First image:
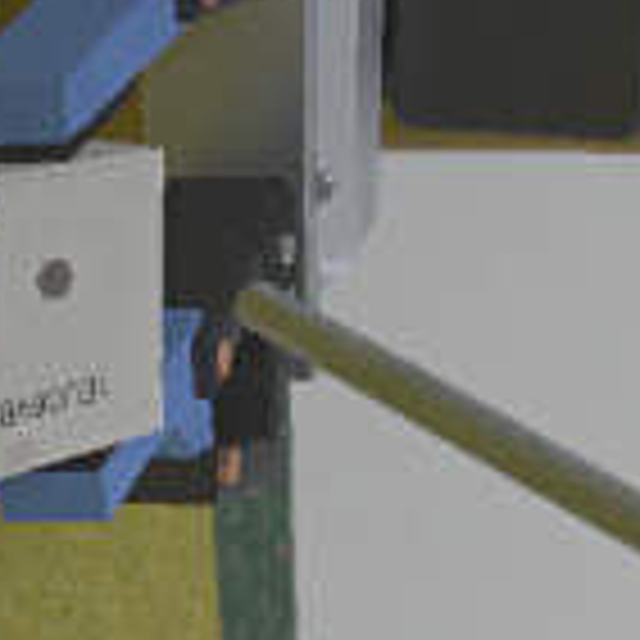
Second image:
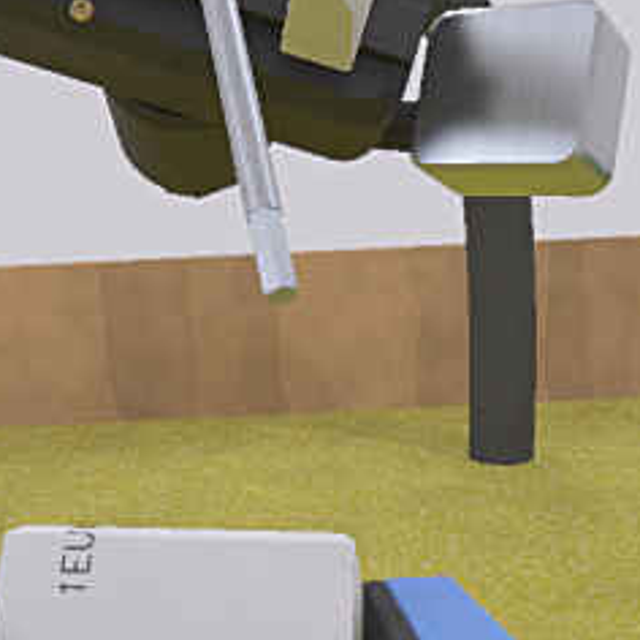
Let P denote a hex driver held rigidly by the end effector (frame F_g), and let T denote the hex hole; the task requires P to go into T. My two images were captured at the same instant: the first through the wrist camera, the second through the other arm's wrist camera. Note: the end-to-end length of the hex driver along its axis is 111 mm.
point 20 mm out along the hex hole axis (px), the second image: [259, 381]
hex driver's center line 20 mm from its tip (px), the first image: [416, 395]
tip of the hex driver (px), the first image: [250, 301]
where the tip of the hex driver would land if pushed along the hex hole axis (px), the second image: [262, 576]
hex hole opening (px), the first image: [55, 279]
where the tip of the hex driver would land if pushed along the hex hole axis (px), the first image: [60, 260]
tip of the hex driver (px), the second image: [281, 297]

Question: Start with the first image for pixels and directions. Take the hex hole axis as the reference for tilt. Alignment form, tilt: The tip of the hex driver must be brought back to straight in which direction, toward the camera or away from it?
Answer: The tip must be brought back 6.8° away from the camera.
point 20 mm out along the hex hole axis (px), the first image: [178, 307]

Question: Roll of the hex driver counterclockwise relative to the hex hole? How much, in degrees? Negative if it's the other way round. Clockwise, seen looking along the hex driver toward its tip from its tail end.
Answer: +2.8
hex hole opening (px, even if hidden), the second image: [244, 577]

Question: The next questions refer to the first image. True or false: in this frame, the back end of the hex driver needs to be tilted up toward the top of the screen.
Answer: True

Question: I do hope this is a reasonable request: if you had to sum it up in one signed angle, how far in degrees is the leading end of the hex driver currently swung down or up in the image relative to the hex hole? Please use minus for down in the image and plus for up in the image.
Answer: +12.0°

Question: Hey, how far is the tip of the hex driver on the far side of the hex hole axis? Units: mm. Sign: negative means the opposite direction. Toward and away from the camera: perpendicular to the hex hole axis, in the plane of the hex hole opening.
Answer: 0

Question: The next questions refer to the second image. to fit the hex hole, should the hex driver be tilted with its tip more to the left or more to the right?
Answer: left
